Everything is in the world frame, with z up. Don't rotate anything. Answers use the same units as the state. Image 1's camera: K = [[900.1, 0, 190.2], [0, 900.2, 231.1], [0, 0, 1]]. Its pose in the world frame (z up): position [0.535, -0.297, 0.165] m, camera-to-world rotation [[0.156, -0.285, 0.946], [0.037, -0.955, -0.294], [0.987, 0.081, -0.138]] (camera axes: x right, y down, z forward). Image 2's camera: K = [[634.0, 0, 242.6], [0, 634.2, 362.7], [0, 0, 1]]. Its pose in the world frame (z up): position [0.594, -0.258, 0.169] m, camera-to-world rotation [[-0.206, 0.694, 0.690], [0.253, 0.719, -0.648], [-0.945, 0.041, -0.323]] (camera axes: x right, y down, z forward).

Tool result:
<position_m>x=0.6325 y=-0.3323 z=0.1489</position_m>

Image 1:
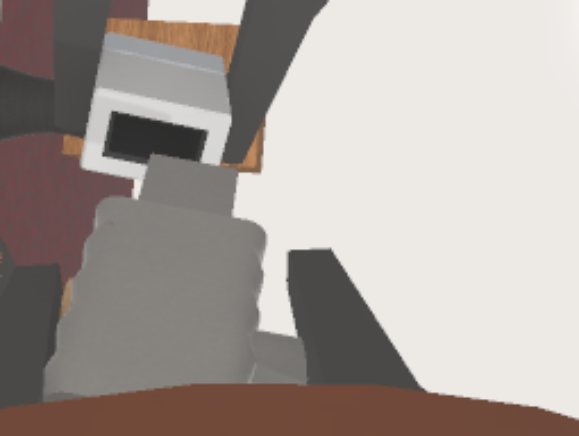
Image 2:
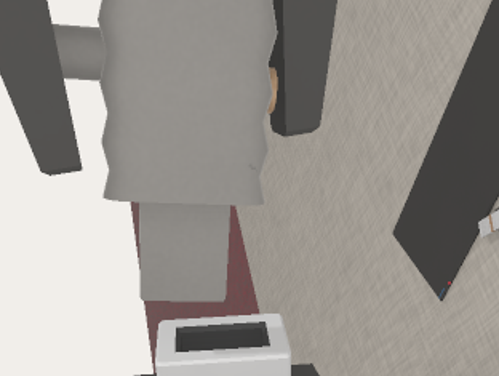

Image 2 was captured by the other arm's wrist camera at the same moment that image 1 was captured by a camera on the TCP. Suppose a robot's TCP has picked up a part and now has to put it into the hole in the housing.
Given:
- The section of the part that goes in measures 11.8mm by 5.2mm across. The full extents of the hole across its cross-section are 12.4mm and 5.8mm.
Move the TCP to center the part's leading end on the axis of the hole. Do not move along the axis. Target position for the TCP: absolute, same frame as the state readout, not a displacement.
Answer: x=0.6313 y=-0.3311 z=0.1439

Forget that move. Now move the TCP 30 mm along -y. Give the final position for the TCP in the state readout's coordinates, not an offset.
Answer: x=0.6325 y=-0.3623 z=0.1489
